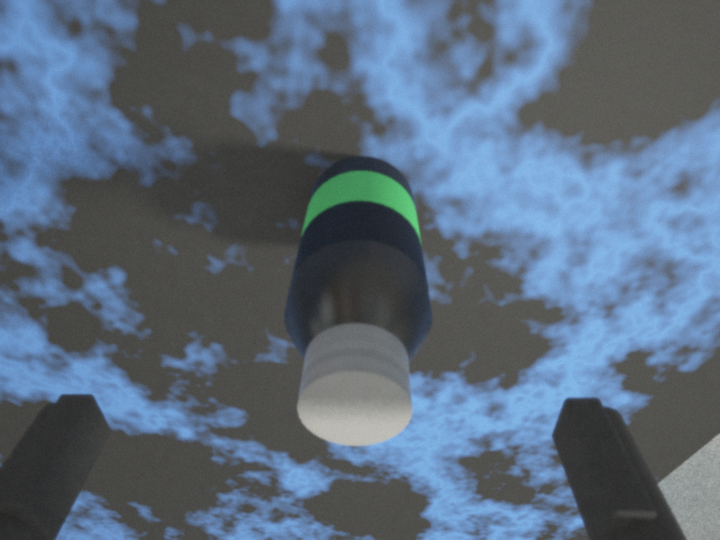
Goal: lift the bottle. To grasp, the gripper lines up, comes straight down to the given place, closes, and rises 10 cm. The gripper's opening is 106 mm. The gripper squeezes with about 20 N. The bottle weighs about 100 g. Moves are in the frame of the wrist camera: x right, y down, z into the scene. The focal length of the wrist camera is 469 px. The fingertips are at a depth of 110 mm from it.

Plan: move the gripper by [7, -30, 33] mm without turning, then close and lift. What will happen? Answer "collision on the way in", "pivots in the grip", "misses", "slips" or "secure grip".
secure grip
